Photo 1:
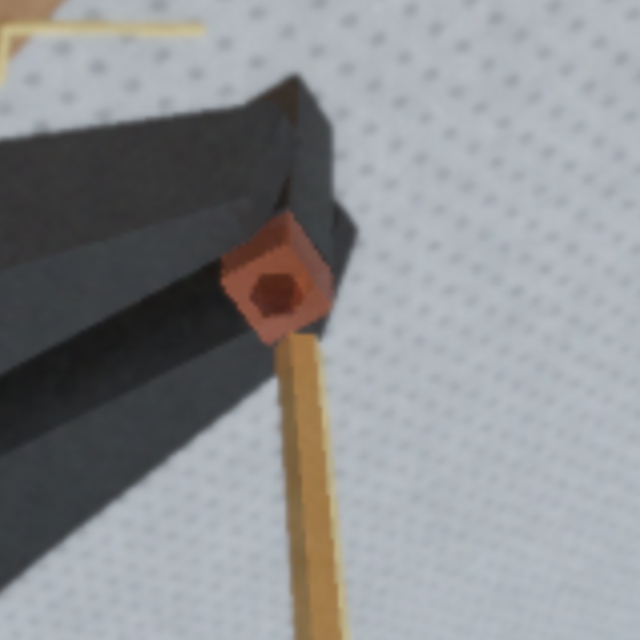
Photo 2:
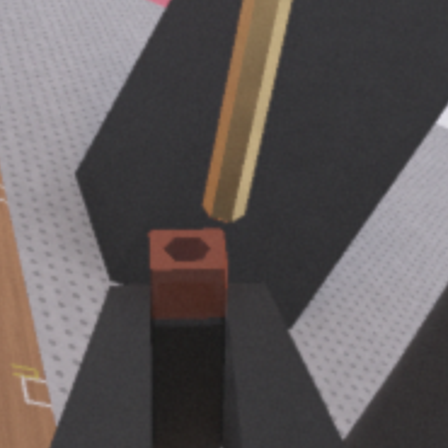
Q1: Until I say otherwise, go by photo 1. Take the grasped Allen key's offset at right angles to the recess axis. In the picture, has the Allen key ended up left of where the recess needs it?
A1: No
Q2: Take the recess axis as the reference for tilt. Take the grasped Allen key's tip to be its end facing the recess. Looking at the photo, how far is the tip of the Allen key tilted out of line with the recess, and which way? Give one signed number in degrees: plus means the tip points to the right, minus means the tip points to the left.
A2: -5°
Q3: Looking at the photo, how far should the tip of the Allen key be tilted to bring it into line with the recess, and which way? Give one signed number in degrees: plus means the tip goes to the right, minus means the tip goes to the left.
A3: 5°
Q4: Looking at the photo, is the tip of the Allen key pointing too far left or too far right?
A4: It's pointing too far left.
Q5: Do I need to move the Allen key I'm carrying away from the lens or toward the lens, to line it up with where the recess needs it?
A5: I need to move it toward the lens.
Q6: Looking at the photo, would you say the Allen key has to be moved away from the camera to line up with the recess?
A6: No
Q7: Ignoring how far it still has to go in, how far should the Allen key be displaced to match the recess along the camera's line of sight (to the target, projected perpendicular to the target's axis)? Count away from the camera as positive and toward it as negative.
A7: -2.6 mm
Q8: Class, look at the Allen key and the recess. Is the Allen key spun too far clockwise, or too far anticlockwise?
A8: clockwise
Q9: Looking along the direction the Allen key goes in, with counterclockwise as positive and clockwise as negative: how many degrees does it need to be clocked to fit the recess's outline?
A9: 11°
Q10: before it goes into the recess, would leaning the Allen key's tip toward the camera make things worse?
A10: yes
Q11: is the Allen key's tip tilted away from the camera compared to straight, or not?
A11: no
